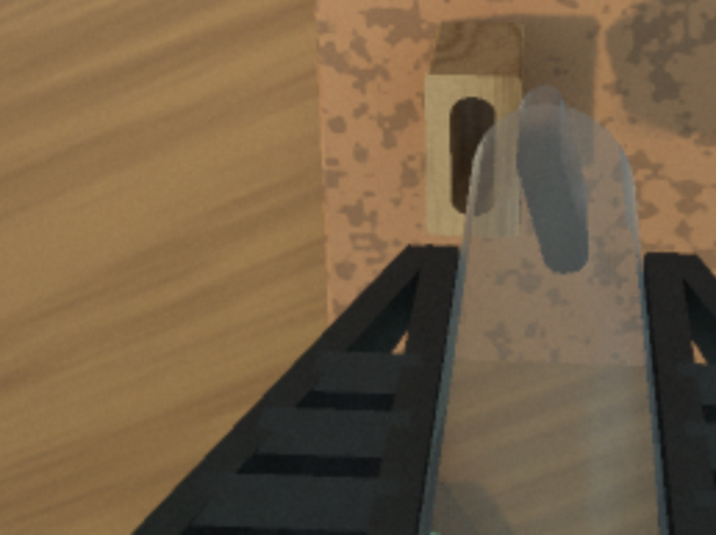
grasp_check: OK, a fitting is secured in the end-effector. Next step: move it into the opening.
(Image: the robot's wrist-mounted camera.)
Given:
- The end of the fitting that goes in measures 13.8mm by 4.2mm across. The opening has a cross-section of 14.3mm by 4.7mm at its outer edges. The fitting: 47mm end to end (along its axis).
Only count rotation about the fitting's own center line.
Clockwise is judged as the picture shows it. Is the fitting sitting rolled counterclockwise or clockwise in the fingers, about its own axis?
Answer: Counterclockwise
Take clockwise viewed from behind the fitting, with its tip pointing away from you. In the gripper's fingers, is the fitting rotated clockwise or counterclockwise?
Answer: Counterclockwise
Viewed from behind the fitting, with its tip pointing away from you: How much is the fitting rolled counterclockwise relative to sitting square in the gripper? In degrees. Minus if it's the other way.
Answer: 15
